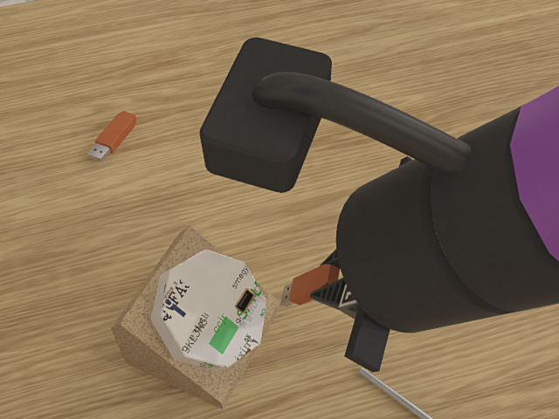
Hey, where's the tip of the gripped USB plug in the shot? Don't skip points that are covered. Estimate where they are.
(285, 296)

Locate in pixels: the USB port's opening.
(245, 300)

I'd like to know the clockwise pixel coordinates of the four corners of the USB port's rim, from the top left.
(246, 289), (253, 294), (243, 312), (236, 306)

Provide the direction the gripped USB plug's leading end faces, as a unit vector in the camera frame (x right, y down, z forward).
[-0.53, 0.32, 0.79]

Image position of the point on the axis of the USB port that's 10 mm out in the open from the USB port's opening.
(253, 297)

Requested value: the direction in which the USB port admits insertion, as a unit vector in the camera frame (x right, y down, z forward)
[-0.52, 0.30, 0.80]

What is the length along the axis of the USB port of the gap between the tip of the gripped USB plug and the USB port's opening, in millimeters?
1.0 mm

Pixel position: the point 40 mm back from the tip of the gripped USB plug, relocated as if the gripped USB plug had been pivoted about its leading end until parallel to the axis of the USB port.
(324, 282)

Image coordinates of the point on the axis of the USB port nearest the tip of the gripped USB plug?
(245, 300)

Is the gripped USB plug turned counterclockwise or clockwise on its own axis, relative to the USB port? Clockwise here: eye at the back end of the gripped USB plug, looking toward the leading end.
counterclockwise

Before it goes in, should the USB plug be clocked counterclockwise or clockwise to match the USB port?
clockwise

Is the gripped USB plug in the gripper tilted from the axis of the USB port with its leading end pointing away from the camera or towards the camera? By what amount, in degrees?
towards, 1.0°

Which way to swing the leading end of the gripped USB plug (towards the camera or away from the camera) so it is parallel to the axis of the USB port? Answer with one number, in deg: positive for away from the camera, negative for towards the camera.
1.0

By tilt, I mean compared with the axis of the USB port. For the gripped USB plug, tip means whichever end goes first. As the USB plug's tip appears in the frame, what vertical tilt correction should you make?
Tip tilted up

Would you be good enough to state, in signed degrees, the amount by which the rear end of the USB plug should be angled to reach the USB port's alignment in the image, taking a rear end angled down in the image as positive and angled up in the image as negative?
+1.5°

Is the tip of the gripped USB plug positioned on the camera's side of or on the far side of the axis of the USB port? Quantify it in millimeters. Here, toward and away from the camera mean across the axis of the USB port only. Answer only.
far side, 26.2 mm

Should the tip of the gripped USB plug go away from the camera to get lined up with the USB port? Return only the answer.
no

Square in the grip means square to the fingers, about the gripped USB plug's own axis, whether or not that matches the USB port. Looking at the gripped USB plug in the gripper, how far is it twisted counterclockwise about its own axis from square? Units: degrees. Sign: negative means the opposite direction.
5.6
